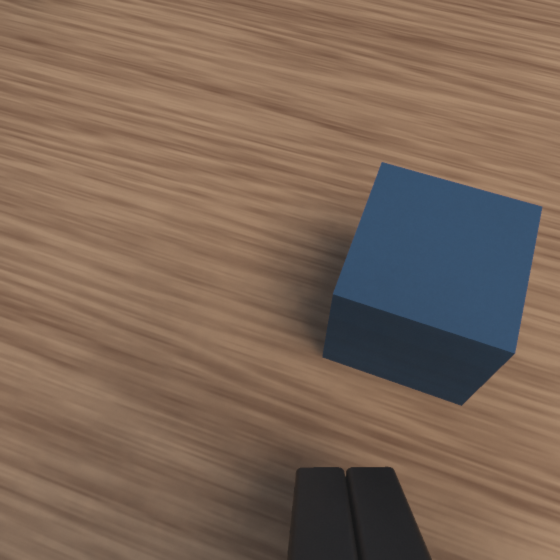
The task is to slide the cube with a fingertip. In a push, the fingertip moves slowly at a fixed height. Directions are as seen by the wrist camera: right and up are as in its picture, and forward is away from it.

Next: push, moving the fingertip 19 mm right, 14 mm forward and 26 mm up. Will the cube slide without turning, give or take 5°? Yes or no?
No
